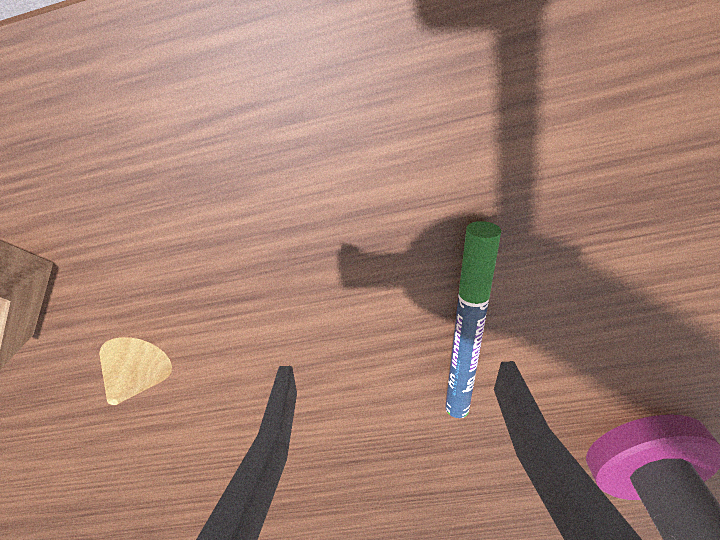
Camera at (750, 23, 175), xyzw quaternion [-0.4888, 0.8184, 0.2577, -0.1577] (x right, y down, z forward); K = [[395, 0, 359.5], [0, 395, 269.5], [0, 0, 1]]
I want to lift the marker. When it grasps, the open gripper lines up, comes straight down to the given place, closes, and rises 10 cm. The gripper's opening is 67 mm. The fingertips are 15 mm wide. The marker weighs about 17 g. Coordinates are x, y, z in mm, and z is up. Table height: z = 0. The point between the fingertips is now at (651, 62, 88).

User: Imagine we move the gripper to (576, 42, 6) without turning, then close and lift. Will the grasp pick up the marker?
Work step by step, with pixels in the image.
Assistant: Open fingertips: (412, 331) and (527, 329)
Their height above the table: 6 mm
Way in: clear.
The fingers overlap it by 10 mm from their tips.
Width at the pads: 15 mm
Once gripped, the pads press on it head-on.
Weight: about 17 g
Center of mass: (468, 333), 1 mm horizontally from the middle of where it's gripped
The pads can hold that.
Answer: Yes

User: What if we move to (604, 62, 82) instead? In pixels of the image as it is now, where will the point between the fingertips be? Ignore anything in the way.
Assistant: (444, 433)

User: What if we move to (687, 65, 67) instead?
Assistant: (335, 268)
